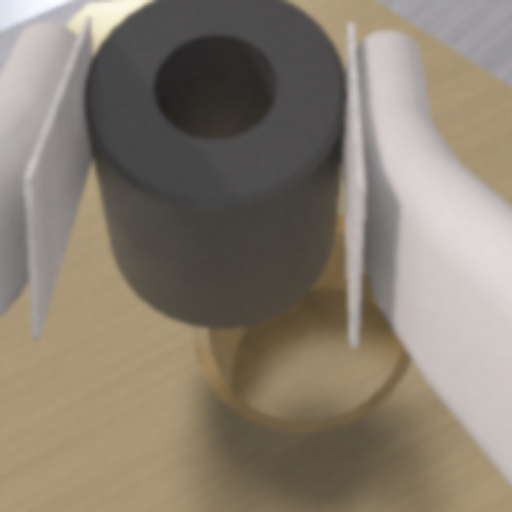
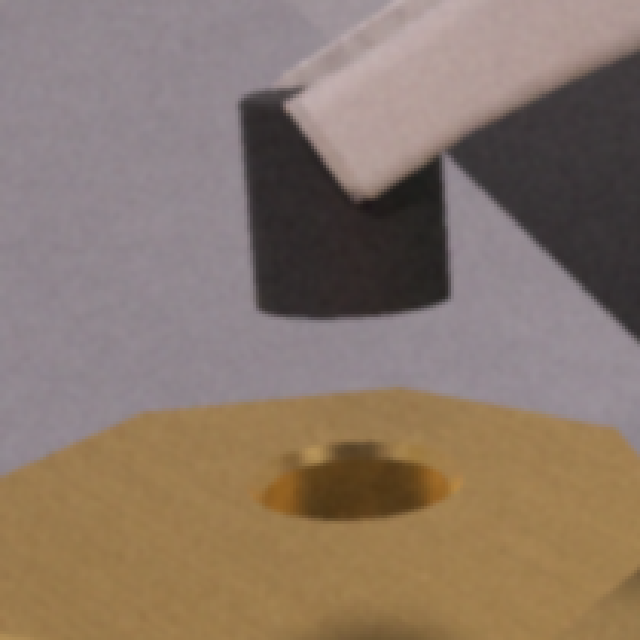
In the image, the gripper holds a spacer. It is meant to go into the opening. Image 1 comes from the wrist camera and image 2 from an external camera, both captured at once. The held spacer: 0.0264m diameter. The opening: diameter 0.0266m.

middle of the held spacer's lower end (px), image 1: (223, 219)
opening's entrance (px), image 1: (305, 314)
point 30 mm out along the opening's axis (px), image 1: (279, 214)
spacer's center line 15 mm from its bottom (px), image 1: (219, 154)
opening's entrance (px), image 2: (356, 479)
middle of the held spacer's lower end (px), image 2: (354, 299)
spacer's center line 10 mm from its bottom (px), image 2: (349, 229)
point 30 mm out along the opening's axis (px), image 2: (348, 284)
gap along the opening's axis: 30 mm
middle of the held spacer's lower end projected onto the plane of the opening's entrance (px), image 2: (363, 496)
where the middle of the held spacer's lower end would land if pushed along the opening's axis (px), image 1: (256, 318)
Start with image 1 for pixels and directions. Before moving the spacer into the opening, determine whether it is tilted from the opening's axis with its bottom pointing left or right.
left
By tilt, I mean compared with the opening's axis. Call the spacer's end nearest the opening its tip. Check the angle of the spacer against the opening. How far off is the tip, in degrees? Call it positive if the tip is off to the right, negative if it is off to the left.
-7°
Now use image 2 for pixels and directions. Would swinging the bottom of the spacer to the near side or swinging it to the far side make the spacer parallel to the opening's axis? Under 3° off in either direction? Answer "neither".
far side
